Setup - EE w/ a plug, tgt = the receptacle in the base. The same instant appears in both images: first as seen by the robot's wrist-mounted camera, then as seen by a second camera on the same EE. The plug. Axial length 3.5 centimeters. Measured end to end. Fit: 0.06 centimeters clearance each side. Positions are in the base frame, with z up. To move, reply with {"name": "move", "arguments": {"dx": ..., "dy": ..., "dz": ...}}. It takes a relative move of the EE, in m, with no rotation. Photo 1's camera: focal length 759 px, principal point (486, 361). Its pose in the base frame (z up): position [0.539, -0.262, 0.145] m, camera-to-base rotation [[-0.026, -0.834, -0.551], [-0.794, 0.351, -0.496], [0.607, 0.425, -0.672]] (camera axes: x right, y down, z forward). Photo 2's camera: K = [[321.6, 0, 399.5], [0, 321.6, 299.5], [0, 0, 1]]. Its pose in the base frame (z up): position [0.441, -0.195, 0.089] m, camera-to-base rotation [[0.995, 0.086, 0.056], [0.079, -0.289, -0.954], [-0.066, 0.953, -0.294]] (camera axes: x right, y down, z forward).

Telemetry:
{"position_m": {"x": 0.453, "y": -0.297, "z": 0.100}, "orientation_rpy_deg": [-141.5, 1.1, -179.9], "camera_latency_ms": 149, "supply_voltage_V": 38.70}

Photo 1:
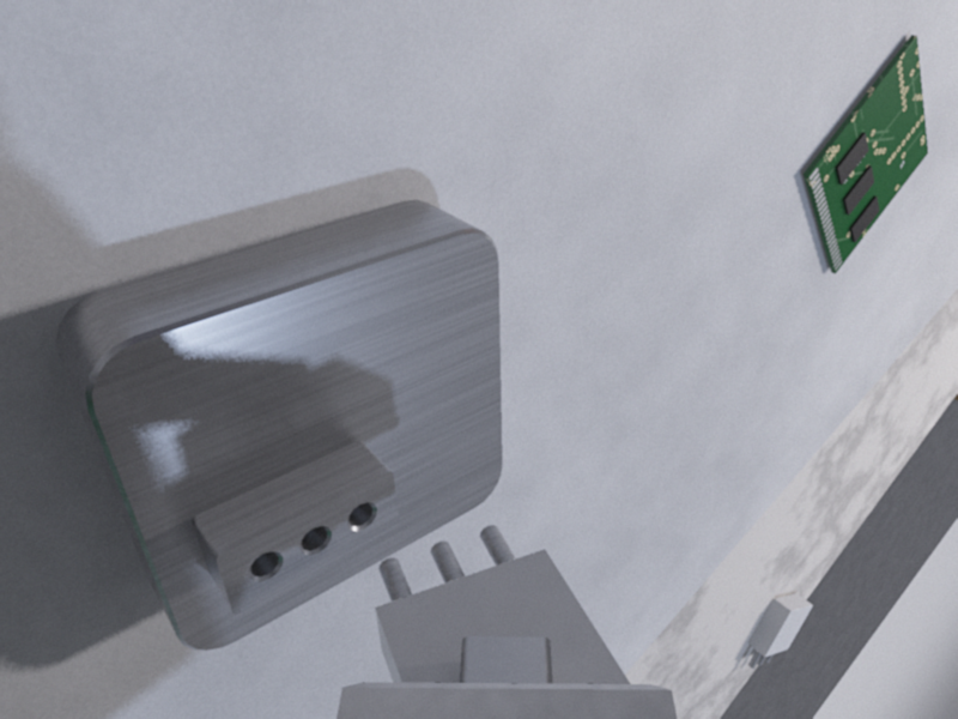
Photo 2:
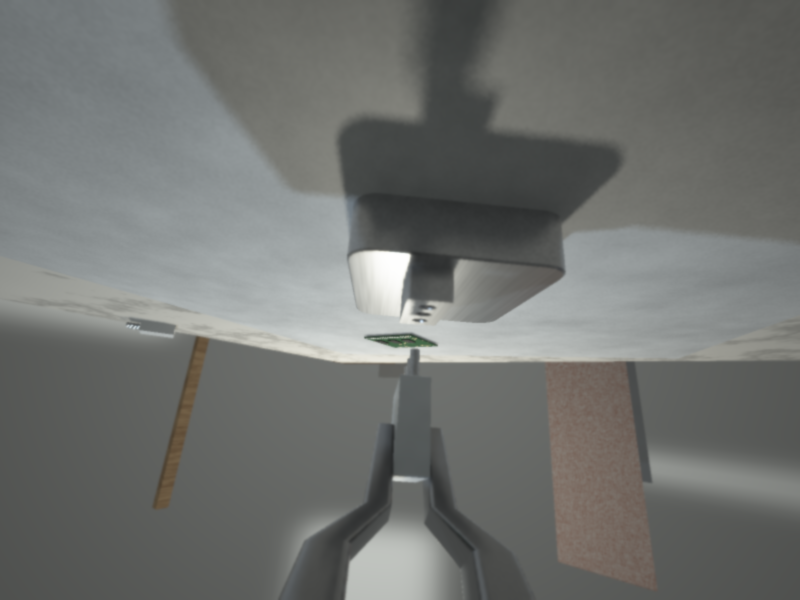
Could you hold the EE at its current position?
{"name": "move", "arguments": {"dx": 0.000, "dy": 0.000, "dz": 0.000}}
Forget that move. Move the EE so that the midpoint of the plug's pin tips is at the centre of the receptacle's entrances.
{"name": "move", "arguments": {"dx": 0.001, "dy": 0.014, "dz": -0.012}}
